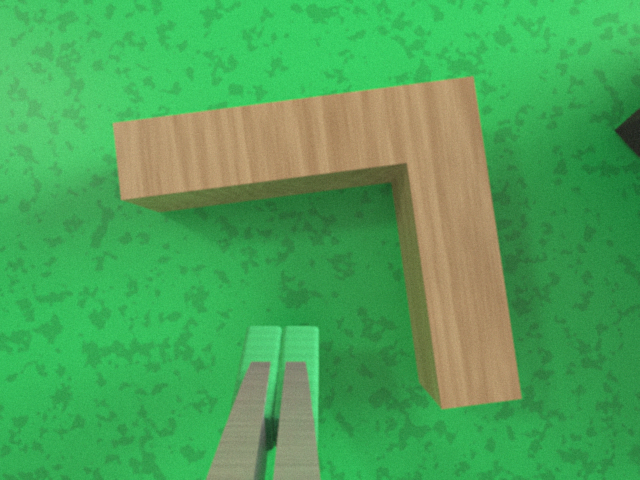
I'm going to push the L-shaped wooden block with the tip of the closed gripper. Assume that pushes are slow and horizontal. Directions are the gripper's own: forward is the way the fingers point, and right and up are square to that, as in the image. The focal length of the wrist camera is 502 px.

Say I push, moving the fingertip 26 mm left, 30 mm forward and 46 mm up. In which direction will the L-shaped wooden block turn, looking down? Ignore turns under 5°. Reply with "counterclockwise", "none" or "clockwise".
clockwise

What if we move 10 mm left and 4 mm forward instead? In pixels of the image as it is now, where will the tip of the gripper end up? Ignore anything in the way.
[244, 332]

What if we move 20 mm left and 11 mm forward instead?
[212, 314]

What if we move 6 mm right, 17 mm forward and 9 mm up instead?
[308, 276]

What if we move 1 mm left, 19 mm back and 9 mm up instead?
[271, 368]
